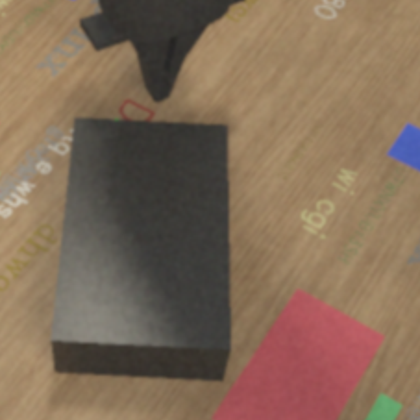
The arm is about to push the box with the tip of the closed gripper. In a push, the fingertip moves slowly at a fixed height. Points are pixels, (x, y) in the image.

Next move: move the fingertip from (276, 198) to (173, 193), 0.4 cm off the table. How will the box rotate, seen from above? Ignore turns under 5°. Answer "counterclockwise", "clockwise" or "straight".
counterclockwise
